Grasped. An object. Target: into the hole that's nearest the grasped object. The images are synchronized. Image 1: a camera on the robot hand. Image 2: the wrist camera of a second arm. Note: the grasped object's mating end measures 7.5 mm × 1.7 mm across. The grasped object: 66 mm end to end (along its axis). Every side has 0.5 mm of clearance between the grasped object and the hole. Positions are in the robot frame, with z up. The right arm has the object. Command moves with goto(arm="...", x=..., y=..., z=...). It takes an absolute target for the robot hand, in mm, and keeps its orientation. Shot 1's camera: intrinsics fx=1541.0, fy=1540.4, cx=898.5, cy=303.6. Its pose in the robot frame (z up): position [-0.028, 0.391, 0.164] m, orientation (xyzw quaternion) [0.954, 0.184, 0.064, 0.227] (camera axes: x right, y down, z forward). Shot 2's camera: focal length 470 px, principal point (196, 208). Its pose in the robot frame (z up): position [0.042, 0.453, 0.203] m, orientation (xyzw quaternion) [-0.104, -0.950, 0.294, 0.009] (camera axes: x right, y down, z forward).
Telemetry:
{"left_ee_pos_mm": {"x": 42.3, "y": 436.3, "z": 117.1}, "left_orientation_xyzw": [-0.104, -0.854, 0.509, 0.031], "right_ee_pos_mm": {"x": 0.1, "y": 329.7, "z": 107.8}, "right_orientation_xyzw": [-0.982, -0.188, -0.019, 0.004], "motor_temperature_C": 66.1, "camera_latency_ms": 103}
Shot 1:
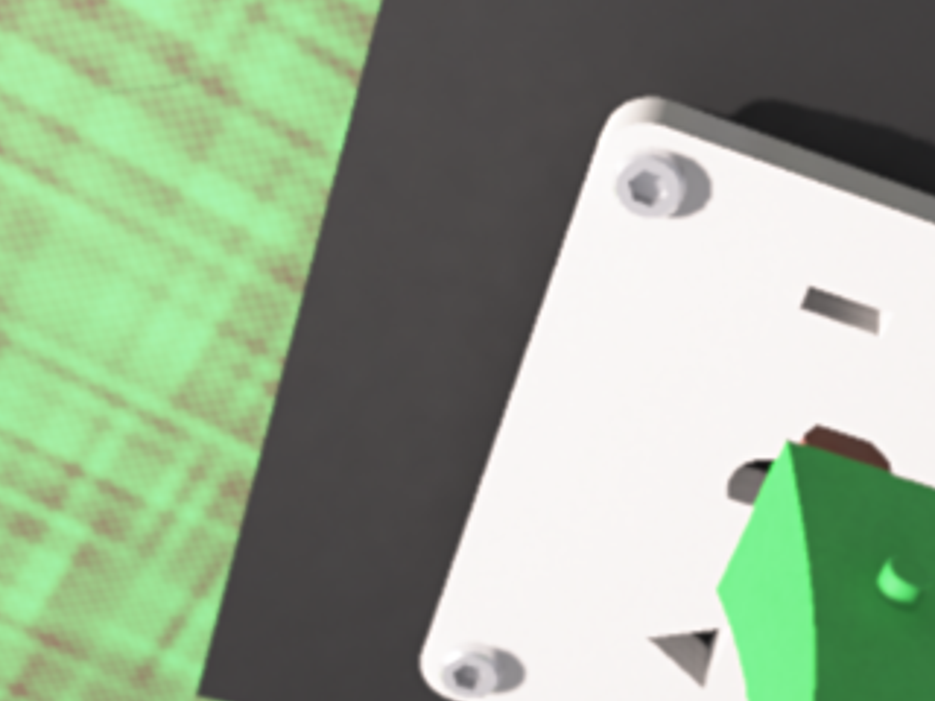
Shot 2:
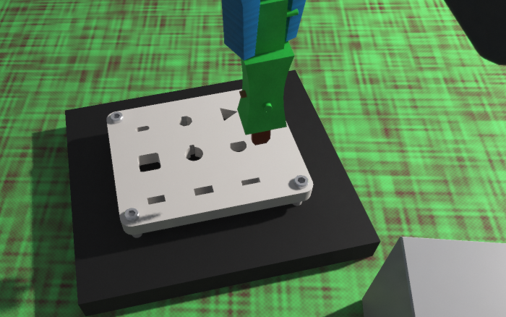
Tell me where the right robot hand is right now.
{"x": 0.1, "y": 329.7, "z": 107.8}
